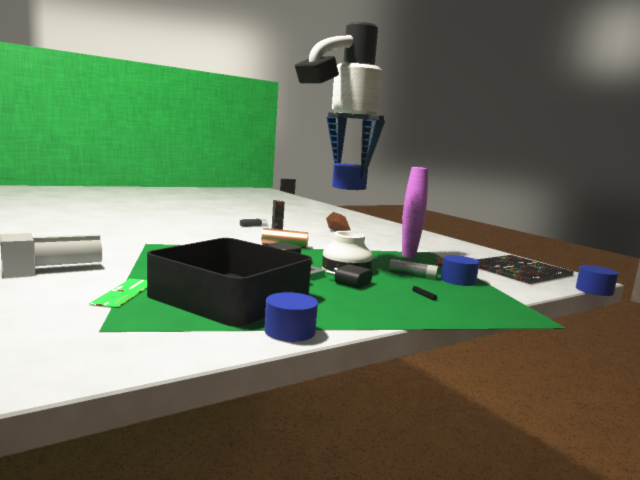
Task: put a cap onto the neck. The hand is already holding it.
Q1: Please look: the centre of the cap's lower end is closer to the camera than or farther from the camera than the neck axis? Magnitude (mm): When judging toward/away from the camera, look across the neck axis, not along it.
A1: Unclear from this view: probably between 3.0 mm closer and 27.0 mm farther. I'd look again from closer, or from another side.

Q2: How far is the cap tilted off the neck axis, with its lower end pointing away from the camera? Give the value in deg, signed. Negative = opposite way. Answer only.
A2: +2

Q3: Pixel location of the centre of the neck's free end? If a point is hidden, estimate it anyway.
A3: [349, 233]

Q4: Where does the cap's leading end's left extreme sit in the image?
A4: [332, 186]

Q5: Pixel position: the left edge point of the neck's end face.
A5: [335, 232]

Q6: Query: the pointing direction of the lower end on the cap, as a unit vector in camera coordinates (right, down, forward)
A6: [-0.07, 0.96, 0.26]

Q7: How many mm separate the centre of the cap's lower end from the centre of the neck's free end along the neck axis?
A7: 60.4 mm

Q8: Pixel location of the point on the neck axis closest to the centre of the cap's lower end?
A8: [354, 189]

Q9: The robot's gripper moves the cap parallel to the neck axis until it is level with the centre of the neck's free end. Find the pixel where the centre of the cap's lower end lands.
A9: [345, 230]
